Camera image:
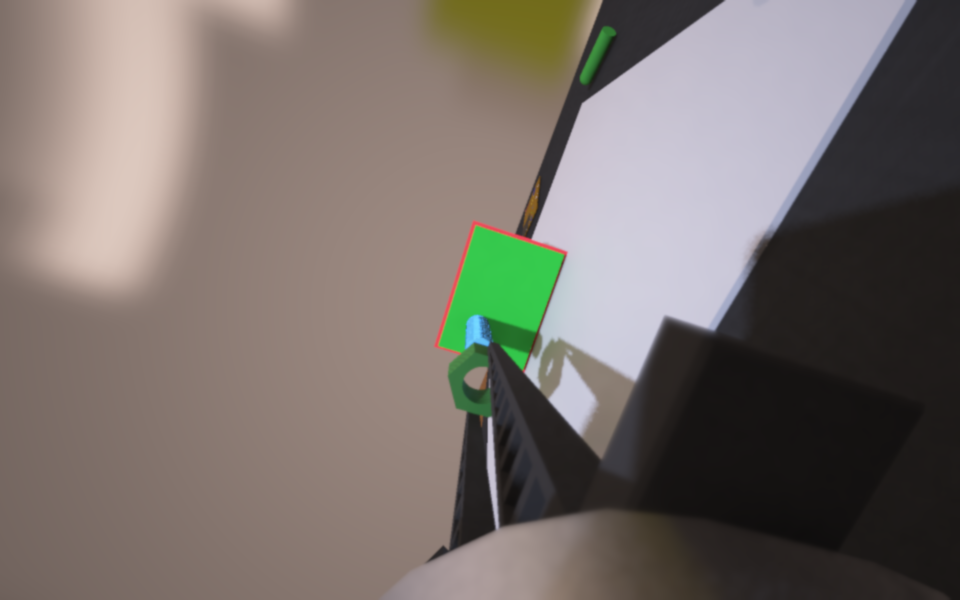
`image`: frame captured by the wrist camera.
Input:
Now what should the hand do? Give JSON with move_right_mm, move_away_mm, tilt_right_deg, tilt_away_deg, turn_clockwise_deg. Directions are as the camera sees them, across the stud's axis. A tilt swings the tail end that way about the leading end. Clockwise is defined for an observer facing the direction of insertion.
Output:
{"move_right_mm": 0.0, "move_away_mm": 0.1, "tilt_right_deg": -1, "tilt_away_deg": -2, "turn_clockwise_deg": 0}
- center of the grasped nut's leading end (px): (481, 372)
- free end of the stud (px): (479, 352)
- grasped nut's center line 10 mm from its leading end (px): (482, 382)
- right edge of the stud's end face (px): (493, 351)
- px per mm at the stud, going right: 1.9
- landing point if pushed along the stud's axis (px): (479, 352)
